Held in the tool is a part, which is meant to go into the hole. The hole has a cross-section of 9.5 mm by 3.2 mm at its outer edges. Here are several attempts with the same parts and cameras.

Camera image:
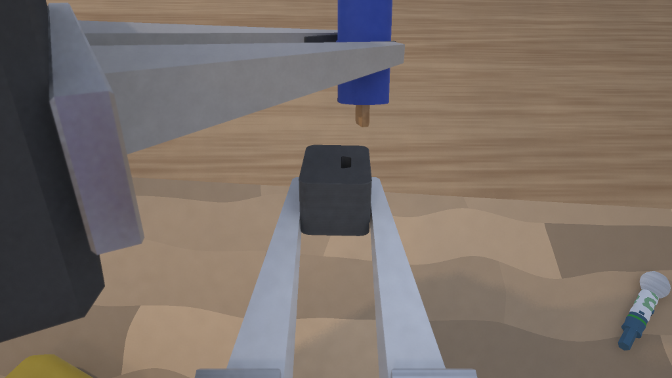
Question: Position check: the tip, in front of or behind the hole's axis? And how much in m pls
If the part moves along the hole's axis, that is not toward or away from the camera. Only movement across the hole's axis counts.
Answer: 0.000 m
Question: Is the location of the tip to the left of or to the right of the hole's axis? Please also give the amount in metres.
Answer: 0.005 m right
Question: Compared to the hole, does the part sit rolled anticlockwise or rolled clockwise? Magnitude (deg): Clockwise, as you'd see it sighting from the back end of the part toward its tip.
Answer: 12° anticlockwise
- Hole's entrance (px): [346, 162]
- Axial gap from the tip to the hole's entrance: 0.012 m

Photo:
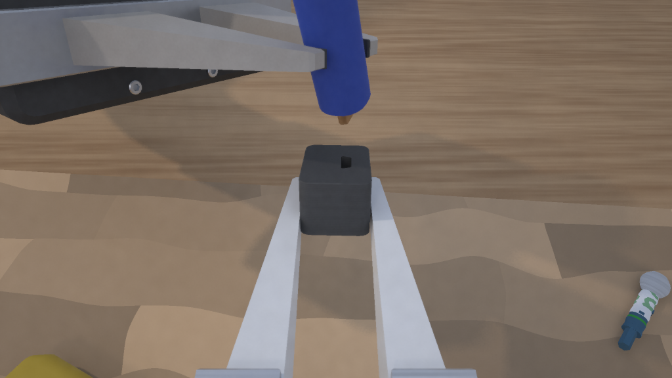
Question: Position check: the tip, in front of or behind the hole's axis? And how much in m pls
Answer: 0.005 m behind
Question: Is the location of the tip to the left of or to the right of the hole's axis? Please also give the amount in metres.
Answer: 0.000 m
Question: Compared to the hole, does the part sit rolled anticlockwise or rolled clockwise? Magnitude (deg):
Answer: 23° clockwise
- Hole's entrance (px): [346, 162]
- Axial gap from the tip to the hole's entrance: 0.013 m

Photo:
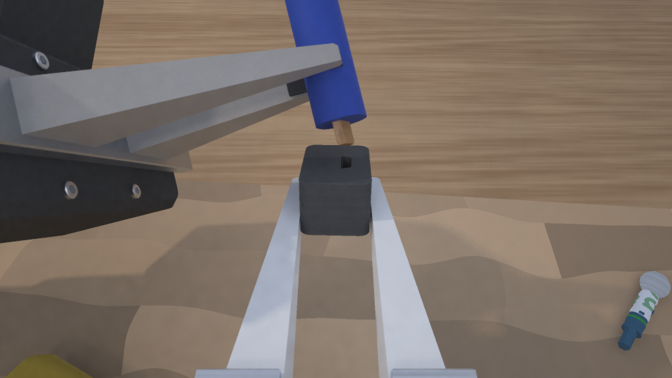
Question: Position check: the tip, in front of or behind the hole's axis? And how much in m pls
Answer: 0.004 m in front
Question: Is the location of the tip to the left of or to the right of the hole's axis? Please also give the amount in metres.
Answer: 0.000 m
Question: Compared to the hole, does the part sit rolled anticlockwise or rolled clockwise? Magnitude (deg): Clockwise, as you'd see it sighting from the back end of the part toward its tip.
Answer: 20° clockwise
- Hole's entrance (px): [346, 162]
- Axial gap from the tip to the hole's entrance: 0.007 m

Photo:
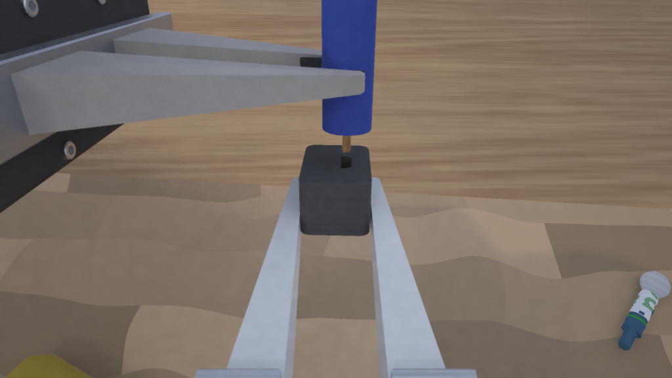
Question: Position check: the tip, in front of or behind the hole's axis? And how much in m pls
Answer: 0.000 m
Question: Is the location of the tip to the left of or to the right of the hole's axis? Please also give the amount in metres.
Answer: 0.000 m
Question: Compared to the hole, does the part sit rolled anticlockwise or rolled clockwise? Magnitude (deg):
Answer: 0°
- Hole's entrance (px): [346, 162]
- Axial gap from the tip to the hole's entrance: 0.005 m

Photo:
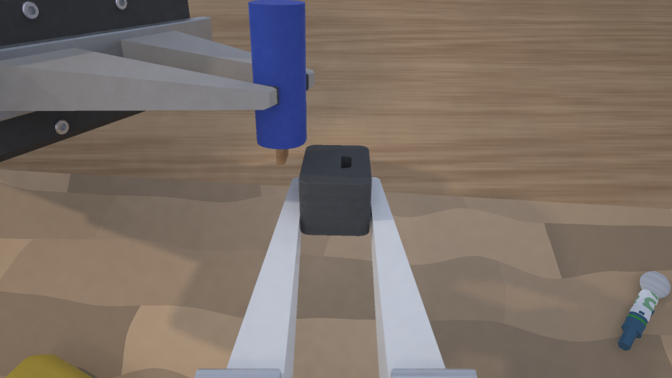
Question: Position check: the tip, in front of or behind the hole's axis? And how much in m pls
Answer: 0.001 m behind
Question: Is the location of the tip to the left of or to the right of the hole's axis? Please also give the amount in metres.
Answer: 0.020 m left
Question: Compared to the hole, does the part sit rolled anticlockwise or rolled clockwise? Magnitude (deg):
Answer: 2° clockwise
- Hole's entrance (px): [346, 162]
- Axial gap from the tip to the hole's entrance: 0.000 m

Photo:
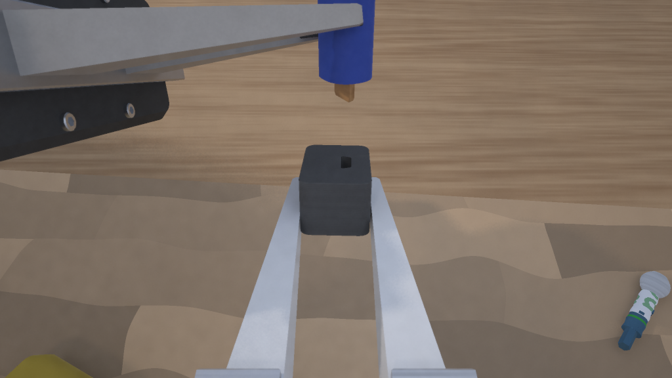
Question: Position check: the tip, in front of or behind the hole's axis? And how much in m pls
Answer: 0.006 m behind
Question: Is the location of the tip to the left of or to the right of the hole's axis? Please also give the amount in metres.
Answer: 0.001 m left
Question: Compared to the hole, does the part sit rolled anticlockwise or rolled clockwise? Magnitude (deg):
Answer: 32° anticlockwise
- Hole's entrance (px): [346, 162]
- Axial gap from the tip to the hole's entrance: 0.019 m

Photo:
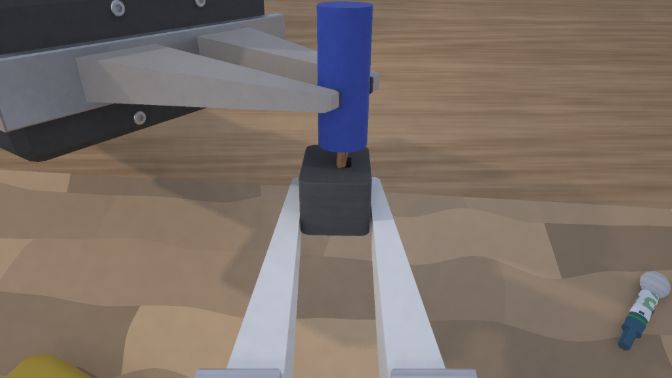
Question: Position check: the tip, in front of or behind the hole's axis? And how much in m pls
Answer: 0.001 m in front
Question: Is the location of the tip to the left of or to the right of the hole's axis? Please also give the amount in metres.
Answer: 0.001 m left
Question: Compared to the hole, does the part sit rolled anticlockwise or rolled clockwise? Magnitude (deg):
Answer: 5° clockwise
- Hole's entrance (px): [346, 162]
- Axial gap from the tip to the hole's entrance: 0.000 m

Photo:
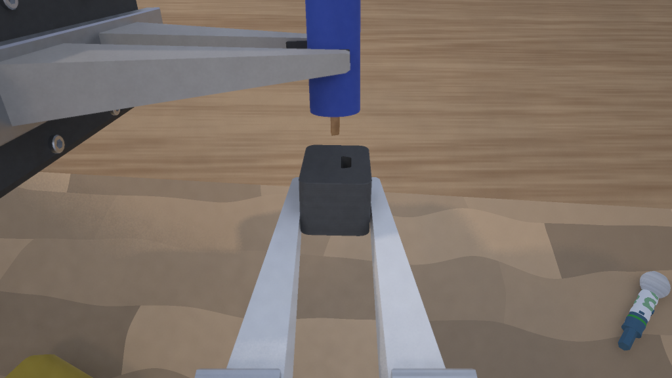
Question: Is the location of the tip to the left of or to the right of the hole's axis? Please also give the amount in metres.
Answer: 0.003 m left
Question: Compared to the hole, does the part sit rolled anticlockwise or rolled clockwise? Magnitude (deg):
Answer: 0°
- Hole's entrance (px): [346, 162]
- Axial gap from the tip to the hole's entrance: 0.010 m
